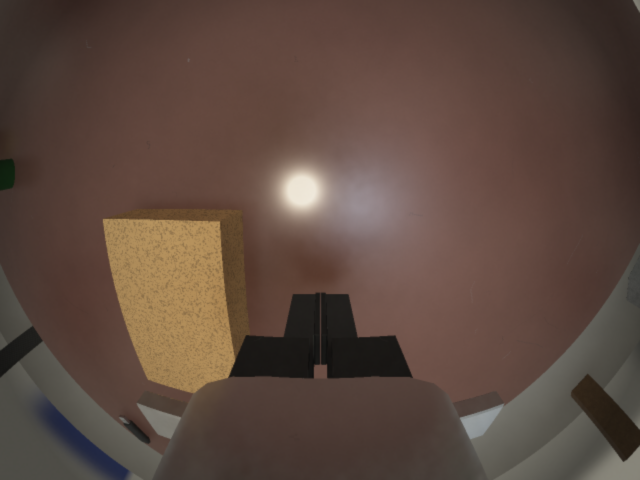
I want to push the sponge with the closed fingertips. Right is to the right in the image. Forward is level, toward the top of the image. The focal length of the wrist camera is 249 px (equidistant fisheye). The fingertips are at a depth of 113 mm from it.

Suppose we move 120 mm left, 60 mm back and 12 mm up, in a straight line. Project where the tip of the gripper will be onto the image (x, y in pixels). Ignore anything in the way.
[140, 377]

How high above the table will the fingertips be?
32 mm

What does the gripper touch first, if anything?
The sponge

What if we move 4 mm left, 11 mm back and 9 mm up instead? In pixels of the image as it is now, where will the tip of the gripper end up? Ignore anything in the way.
[311, 337]
